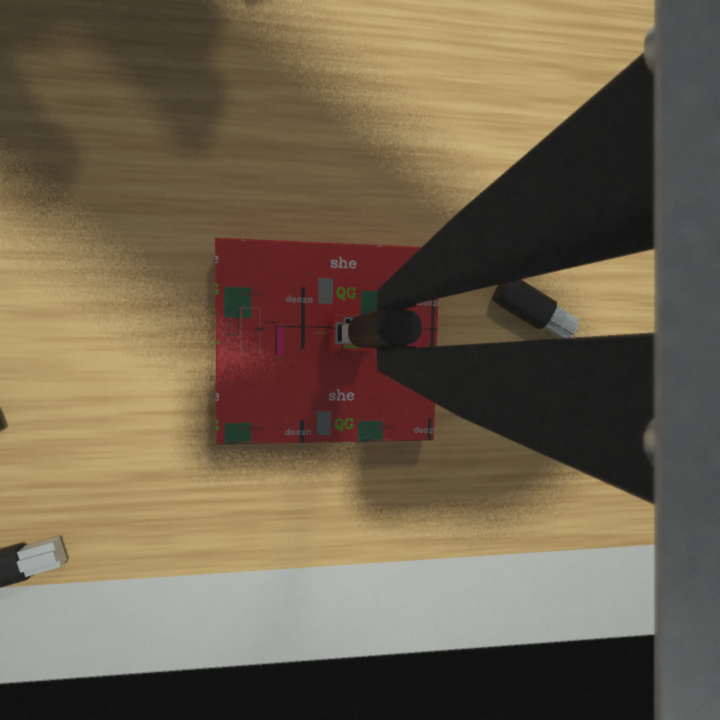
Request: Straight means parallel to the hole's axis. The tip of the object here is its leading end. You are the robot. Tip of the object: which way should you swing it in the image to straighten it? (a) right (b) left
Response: a
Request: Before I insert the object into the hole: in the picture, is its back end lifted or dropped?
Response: Lifted
